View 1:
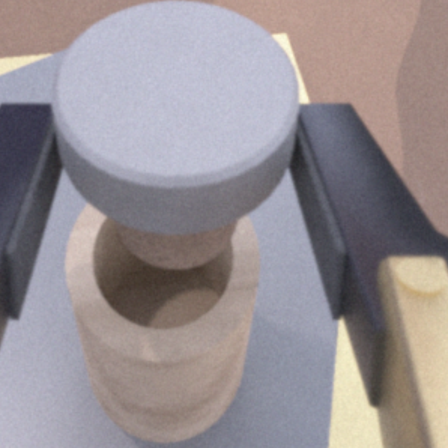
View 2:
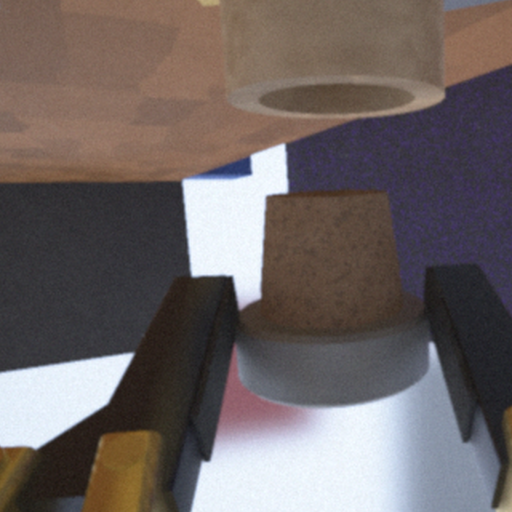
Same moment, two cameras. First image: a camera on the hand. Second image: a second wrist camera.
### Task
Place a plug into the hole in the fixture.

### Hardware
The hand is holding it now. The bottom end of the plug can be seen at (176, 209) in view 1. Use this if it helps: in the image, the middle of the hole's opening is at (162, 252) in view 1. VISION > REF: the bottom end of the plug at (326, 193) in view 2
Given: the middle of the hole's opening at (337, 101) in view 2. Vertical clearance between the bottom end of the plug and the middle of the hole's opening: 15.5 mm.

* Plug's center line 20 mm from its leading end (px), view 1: (175, 134)
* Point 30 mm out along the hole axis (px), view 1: (160, 162)
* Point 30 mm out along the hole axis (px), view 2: (344, 274)
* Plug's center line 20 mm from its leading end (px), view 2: (332, 302)
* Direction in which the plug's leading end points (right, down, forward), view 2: [-0.03, -0.97, -0.24]
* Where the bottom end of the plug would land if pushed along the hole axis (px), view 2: (322, 101)
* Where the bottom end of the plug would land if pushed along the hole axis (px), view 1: (176, 252)
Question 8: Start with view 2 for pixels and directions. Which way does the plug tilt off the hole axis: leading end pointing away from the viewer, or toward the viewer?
Toward
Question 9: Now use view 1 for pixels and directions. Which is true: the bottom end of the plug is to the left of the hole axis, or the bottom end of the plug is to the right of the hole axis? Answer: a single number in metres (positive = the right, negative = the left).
+0.003
